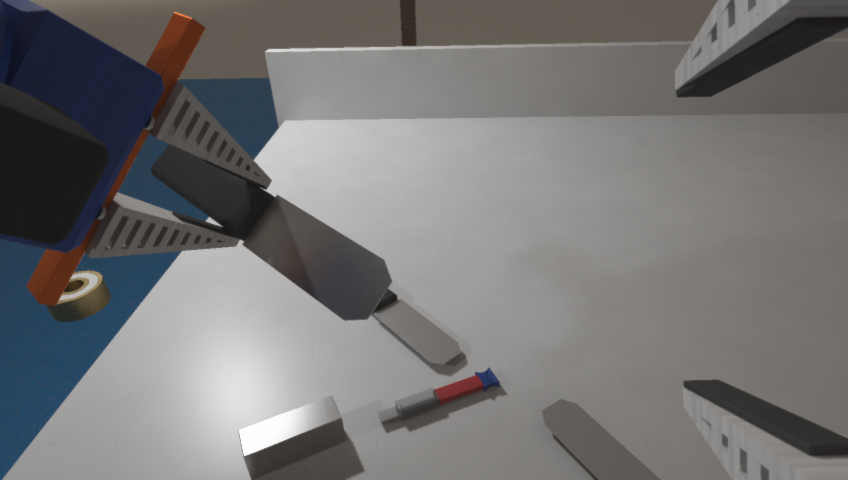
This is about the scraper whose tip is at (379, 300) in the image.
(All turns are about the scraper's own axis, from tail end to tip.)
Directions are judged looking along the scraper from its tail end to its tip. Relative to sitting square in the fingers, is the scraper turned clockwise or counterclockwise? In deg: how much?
counterclockwise, 8 degrees
